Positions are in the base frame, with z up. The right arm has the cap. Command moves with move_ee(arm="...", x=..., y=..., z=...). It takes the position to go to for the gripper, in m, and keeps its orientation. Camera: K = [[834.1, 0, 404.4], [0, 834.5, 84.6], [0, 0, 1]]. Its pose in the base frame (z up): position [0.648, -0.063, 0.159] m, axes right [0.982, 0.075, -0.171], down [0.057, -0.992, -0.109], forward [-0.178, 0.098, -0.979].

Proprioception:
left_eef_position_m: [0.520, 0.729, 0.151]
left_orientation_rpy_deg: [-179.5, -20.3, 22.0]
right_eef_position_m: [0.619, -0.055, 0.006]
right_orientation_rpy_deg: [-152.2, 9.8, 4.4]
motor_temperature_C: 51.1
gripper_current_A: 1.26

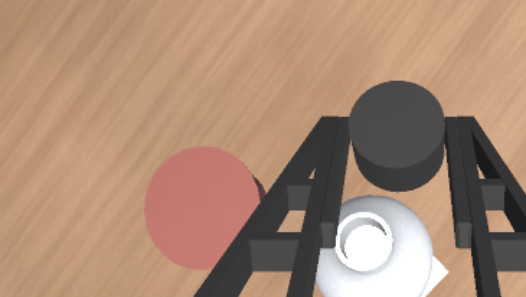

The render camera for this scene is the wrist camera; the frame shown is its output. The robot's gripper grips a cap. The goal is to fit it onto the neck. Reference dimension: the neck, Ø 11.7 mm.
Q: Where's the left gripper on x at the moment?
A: 0.520
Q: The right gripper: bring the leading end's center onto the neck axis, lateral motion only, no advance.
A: move_ee(arm="right", x=0.613, y=-0.072, z=0.010)
